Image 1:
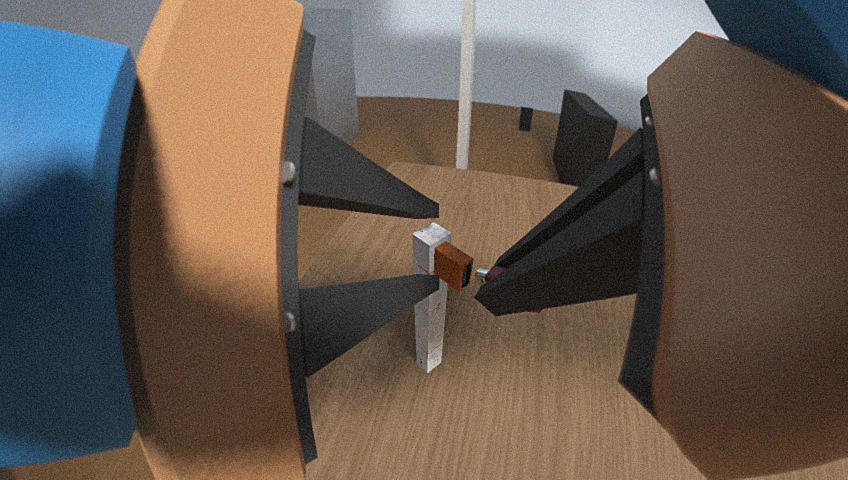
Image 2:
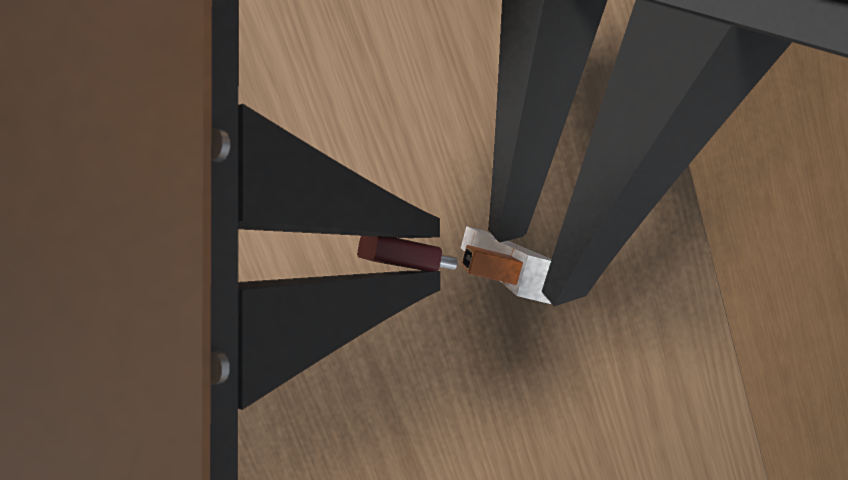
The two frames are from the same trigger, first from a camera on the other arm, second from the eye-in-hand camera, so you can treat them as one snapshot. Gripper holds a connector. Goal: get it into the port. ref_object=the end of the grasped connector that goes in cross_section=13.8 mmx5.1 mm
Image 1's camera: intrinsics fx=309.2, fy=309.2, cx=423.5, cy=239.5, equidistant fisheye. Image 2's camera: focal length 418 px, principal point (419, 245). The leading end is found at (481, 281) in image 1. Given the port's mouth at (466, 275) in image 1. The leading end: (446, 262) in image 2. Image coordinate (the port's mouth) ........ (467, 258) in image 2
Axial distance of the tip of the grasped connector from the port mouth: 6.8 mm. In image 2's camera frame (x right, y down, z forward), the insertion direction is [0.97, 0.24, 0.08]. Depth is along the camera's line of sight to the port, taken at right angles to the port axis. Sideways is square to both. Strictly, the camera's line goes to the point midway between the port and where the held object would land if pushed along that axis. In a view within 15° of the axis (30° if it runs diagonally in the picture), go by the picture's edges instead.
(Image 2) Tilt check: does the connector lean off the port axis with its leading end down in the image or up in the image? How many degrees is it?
up, 1.8°

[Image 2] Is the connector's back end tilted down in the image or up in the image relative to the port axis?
down

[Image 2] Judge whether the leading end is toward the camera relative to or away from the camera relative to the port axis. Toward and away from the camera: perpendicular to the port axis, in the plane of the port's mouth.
away

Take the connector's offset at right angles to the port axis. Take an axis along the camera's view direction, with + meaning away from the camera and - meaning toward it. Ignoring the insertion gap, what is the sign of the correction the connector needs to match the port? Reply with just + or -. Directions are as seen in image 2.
-

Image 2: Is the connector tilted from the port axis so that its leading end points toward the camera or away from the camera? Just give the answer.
away
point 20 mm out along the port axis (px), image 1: (500, 299)
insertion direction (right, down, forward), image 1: [-0.67, -0.46, 0.58]
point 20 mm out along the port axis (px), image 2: (413, 245)
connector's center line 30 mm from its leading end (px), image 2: (371, 247)
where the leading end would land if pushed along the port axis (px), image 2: (464, 266)
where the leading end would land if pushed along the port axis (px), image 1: (470, 273)
